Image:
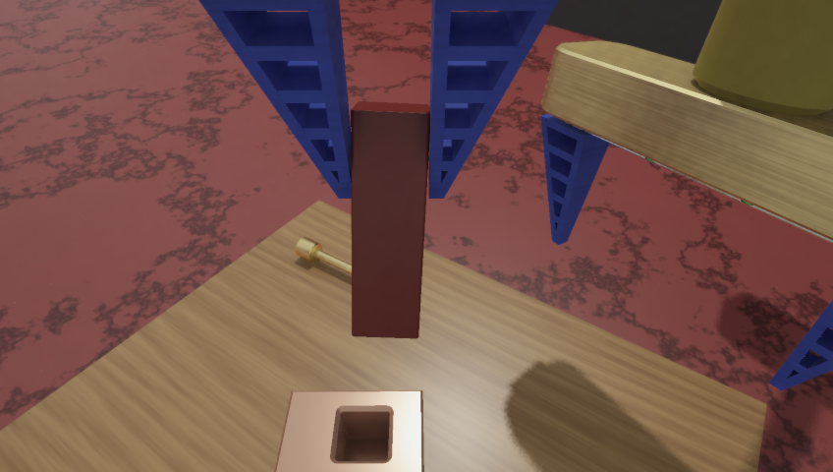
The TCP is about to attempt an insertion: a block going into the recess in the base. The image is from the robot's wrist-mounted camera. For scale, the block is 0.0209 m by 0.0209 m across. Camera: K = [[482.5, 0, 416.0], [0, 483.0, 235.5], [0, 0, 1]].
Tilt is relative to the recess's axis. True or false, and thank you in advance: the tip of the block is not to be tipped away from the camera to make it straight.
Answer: False
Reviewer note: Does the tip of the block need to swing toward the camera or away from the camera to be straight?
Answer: The tip needs to swing 18.8° away from the camera.
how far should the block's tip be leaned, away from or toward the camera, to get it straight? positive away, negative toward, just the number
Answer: +18.8°
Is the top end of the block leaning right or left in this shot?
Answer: Right.
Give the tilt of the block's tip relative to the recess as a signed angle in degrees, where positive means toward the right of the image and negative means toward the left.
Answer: -5.6°
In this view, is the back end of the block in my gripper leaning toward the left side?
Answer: No
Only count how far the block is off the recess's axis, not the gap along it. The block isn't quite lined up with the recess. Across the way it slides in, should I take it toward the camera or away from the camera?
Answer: toward
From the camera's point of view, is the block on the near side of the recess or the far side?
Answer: The far side.
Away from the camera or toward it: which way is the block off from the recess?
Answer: away
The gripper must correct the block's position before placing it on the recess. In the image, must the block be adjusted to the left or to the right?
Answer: To the left
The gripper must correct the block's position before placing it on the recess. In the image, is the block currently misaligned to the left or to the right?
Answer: To the right
